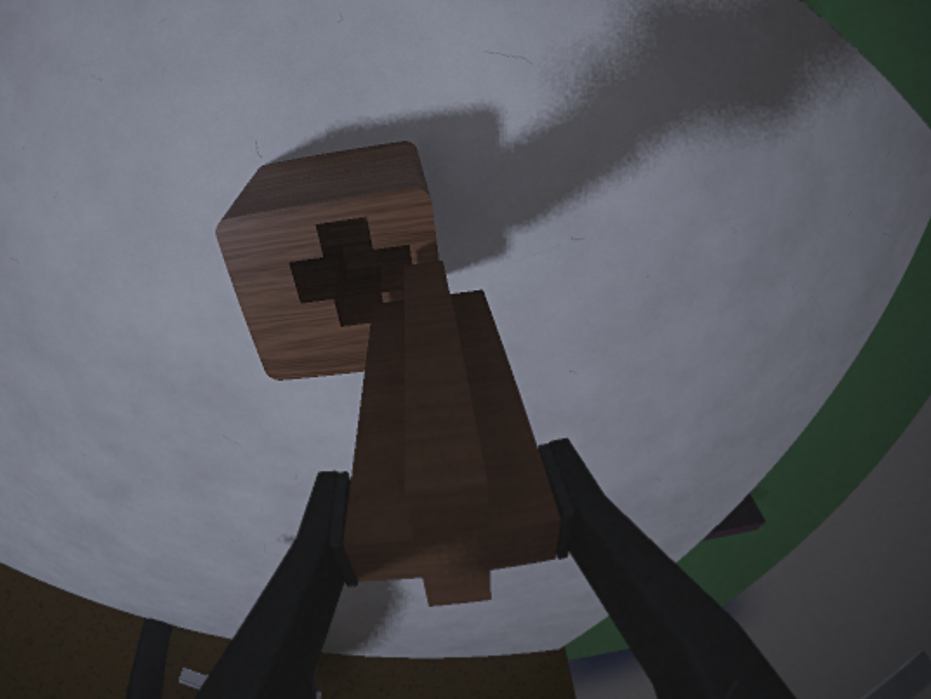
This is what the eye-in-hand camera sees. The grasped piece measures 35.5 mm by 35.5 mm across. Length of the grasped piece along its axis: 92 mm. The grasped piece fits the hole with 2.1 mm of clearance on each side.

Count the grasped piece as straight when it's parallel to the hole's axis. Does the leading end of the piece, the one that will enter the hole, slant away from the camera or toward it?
away
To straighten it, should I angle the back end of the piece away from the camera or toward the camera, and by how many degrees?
Away from the camera, 7.6 degrees
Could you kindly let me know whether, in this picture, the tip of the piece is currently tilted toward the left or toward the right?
The tip is tilted toward the right.
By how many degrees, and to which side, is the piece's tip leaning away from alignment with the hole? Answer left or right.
2.4 degrees, right
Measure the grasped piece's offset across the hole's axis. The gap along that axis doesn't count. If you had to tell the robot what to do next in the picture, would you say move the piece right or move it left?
I'd say move it left.
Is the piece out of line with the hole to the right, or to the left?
right
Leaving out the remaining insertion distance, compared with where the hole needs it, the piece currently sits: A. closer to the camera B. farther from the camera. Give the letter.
B
